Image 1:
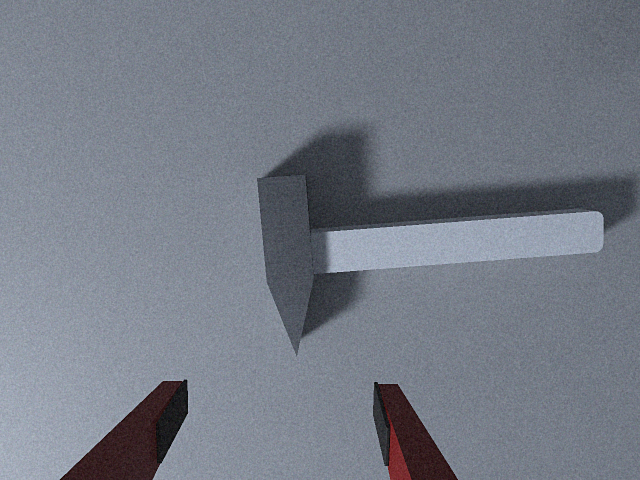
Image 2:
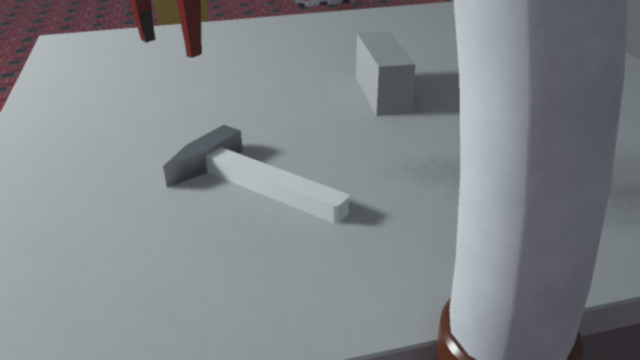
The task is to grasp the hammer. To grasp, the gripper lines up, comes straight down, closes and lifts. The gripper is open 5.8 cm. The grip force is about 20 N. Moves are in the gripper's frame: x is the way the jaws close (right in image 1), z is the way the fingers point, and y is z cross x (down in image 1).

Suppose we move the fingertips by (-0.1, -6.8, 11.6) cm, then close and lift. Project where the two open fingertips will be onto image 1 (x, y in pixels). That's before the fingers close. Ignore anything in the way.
(239, 174) and (349, 176)

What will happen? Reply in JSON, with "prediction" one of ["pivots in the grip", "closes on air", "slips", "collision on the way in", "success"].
{"prediction": "success"}
